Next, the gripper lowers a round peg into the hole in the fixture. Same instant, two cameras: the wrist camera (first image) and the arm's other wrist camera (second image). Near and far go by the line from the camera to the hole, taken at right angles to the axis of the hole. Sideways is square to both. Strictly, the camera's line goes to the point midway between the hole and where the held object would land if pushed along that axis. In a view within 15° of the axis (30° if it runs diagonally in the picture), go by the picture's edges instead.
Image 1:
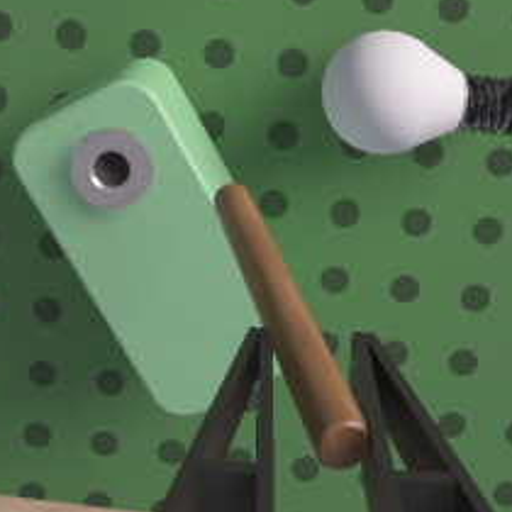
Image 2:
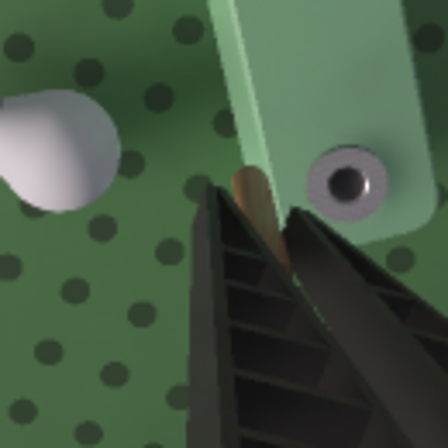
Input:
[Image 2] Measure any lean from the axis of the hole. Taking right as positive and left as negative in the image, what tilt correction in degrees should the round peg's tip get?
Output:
-11°
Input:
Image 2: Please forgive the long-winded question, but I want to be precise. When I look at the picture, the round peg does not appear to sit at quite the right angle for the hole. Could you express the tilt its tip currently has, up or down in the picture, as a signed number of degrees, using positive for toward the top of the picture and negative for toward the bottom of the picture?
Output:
-10°
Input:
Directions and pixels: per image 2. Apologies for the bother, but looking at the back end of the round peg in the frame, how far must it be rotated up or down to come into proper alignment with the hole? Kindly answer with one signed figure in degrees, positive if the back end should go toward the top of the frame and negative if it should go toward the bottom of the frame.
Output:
-10°
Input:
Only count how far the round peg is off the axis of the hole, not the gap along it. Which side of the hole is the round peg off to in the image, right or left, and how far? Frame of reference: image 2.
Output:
Left, 22.2 mm
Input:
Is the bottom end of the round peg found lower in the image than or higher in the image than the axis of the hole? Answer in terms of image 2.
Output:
Higher
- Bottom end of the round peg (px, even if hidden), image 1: [231, 199]
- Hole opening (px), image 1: [111, 170]
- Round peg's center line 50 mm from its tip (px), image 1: [311, 375]
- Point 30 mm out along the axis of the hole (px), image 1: [78, 224]
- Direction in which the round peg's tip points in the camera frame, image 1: [-0.21, -0.32, 0.93]
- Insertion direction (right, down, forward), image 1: [0.02, -0.20, 0.98]
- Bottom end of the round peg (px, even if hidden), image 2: [250, 182]
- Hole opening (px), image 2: [348, 185]
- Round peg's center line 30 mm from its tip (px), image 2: [257, 220]
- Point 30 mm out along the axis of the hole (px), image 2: [402, 253]
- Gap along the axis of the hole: 13.9 mm
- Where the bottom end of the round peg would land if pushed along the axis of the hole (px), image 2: [234, 154]
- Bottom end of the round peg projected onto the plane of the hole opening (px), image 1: [233, 176]
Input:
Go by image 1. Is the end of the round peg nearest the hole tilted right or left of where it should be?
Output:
left
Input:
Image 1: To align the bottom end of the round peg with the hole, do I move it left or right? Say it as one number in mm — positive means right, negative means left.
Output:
-22.0
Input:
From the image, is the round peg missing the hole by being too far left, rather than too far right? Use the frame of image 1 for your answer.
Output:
No
